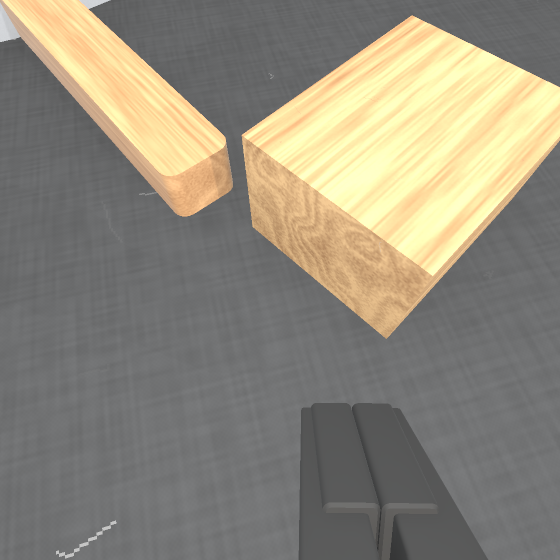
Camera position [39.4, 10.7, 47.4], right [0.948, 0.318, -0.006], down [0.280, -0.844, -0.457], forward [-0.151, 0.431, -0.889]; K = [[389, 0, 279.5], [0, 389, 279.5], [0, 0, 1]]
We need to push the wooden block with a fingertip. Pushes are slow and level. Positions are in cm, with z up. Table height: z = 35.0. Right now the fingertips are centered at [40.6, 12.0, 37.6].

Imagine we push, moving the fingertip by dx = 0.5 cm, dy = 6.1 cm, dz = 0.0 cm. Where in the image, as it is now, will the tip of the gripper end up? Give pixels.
[414, 238]

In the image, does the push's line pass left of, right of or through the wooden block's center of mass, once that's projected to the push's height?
Right of it

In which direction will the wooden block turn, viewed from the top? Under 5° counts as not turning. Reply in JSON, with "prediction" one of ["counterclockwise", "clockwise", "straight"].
{"prediction": "counterclockwise"}
